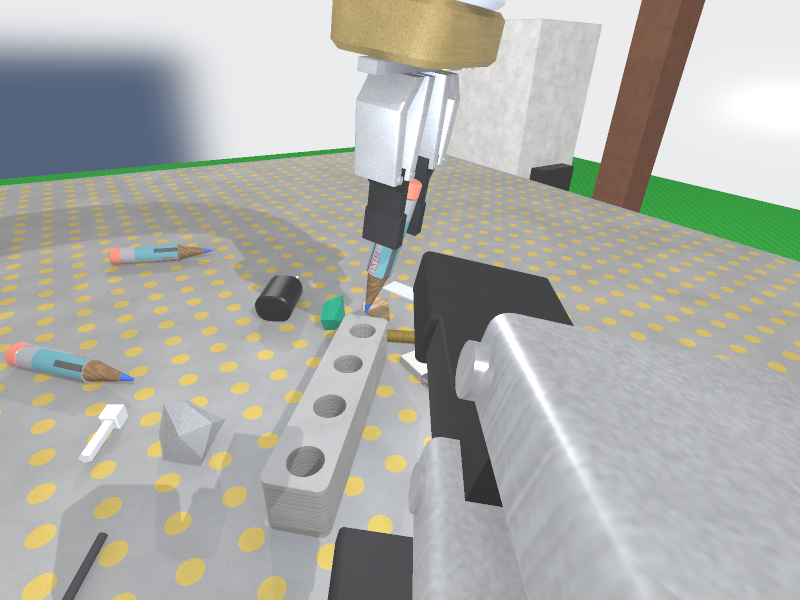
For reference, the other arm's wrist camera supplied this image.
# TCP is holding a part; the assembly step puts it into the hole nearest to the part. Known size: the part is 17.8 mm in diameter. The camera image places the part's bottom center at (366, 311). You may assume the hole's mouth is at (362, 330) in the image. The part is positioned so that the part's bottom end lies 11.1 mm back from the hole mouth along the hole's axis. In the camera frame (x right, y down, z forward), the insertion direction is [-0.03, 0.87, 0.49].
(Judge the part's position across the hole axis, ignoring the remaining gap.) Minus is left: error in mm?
2.5 mm
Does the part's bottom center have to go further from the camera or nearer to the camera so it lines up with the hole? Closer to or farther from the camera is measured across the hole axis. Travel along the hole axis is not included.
nearer
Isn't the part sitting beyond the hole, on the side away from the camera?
Yes
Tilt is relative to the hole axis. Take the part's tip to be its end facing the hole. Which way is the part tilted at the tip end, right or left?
Left
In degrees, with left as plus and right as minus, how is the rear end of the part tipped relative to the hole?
-15°
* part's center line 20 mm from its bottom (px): (373, 288)
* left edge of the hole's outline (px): (349, 330)
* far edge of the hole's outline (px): (362, 323)
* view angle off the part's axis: 58°
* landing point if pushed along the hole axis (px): (366, 324)
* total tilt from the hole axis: 16°
